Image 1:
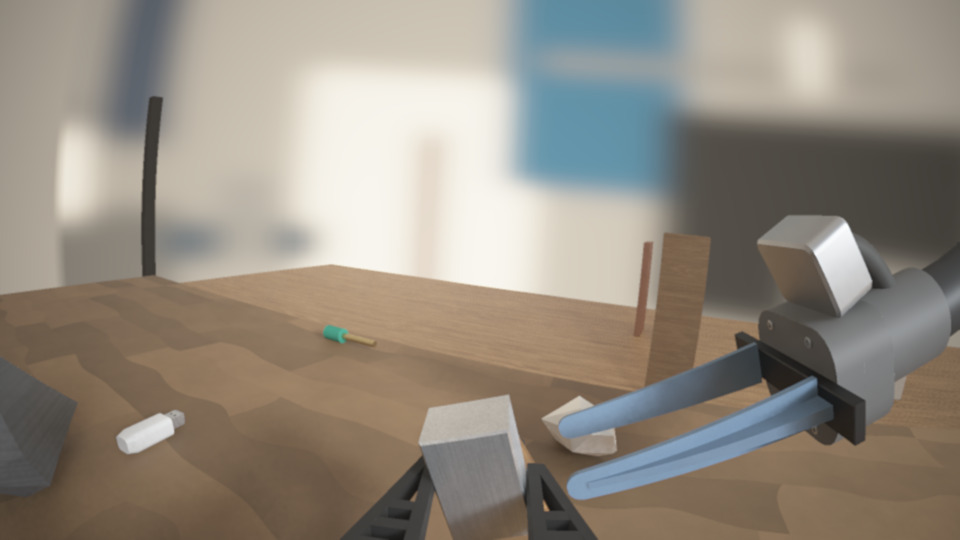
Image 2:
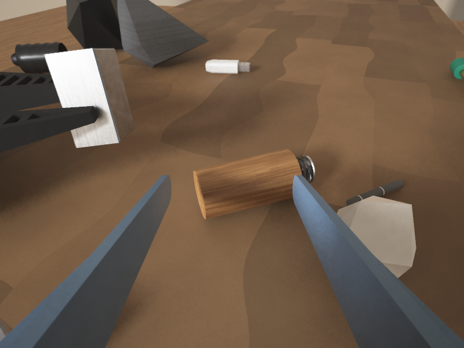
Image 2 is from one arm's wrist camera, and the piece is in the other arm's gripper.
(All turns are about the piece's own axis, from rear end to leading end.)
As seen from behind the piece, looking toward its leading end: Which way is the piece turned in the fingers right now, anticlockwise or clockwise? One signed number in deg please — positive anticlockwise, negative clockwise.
16

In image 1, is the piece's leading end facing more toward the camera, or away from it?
away

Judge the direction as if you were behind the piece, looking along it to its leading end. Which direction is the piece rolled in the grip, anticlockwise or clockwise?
anticlockwise
